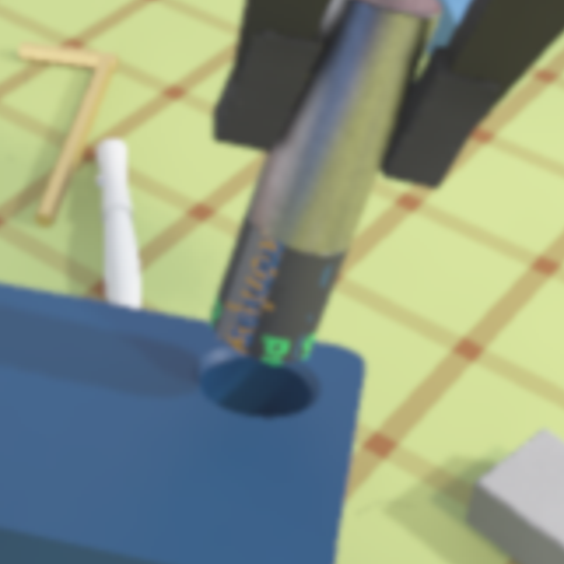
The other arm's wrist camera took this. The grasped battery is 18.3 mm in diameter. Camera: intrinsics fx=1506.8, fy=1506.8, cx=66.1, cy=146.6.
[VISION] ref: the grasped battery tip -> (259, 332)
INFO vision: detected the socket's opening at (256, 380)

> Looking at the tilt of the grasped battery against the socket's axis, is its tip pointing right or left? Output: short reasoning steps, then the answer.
Tip at (259, 332)
50 mm back along its center line: (353, 75)
If it were straight, that would be at (293, 62)
The difference has a component of 61.0 px right
At about 6.4 px/mm, that's 61.0 / 6.4 = 9.5 mm
Its tail end leans asin(9.5 / 50) = 11° that way, so its tip points left
So: Left
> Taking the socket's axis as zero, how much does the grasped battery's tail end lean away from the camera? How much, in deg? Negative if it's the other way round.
0
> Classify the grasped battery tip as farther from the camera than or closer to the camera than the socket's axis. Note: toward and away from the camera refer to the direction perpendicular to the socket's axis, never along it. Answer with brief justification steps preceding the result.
Tip at (259, 332), socket at (256, 380)
Gap along the axis ≈ 11.8 mm
Pushed straight in, it lands at (252, 389)
Its miss has a component of 9.5 px closer to the camera
Scale that way ≈ 3.09 px/mm
Offset = 9.5 / 3.09 = 3.1 mm
So: Closer
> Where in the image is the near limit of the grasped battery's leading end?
(256, 360)
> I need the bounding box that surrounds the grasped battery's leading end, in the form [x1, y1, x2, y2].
[208, 301, 310, 364]
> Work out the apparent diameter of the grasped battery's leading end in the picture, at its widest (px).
107
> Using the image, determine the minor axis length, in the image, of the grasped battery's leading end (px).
54
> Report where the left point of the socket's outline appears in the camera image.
(201, 372)
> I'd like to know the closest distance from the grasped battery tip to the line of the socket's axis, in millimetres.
3.1
